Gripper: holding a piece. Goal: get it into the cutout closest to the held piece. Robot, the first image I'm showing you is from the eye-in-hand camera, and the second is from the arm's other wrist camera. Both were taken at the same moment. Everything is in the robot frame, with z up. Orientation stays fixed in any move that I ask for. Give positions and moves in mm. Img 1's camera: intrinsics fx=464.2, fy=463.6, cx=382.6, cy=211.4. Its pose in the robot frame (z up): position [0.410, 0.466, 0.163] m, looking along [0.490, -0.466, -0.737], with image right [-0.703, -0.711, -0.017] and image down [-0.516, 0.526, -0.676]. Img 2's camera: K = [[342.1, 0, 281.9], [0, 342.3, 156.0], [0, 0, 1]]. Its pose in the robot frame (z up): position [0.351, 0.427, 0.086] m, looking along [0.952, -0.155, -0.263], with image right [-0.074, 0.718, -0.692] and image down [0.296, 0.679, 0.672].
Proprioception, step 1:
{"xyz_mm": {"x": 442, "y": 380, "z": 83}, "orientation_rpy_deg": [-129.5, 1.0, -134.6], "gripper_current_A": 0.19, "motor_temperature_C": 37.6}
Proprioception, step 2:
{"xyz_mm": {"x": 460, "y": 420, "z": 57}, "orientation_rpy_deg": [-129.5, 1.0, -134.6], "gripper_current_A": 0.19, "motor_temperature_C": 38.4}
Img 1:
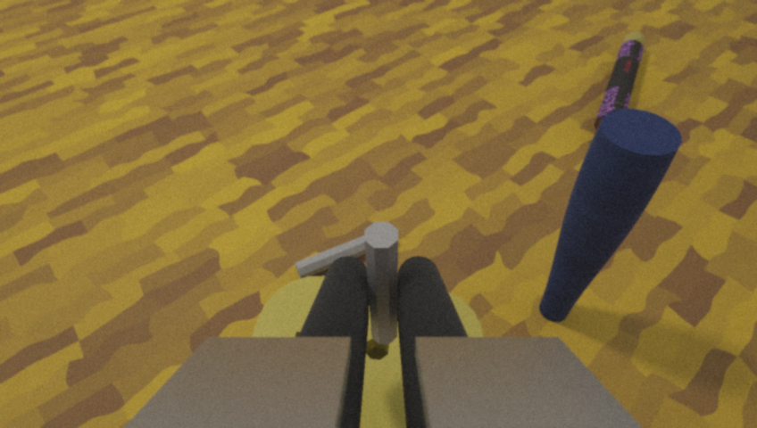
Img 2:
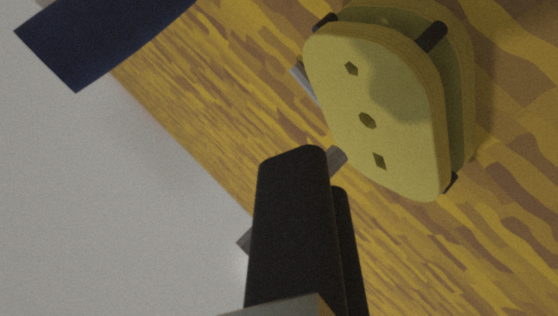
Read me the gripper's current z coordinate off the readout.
57

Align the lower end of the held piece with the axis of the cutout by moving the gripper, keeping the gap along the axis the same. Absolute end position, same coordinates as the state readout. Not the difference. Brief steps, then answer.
Now at {"x": 460, "y": 420, "z": 57}
Move by {"x": 5, "y": -1, "z": 0}
x: 460 + 5 = 465
y: 420 - 1 = 419
z: 57 + 0 = 57
Answer: {"x": 465, "y": 419, "z": 57}

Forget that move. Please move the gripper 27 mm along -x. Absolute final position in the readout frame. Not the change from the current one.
{"x": 433, "y": 420, "z": 57}

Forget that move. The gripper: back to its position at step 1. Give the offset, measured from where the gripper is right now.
{"x": -18, "y": -40, "z": 26}
